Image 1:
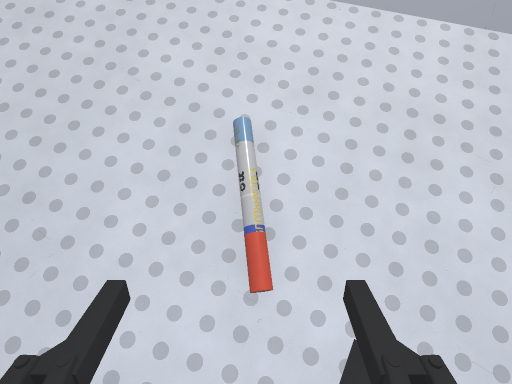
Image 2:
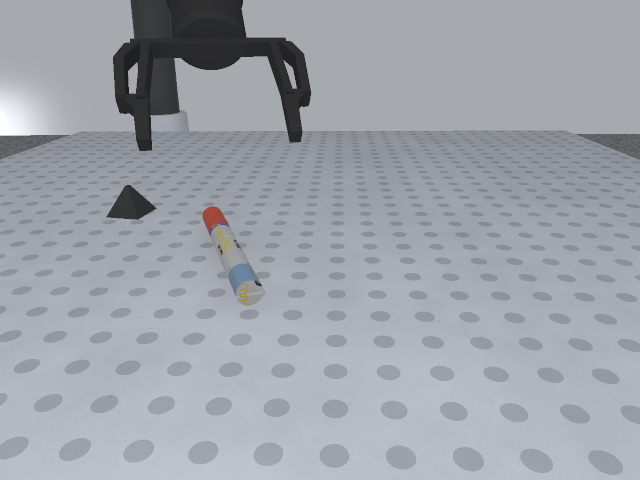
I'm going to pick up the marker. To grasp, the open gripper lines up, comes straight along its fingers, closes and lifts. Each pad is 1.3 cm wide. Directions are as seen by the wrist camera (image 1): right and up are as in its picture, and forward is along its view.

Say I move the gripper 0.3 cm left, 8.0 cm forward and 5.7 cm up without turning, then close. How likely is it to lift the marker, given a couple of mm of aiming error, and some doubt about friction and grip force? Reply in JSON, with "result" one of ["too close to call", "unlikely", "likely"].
{"result": "too close to call"}

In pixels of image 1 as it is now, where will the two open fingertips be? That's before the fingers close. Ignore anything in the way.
[168, 181] and [309, 181]

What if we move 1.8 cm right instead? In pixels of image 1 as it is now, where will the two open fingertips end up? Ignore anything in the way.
[165, 290] and [381, 290]

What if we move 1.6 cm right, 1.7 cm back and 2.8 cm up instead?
[147, 238] and [391, 238]
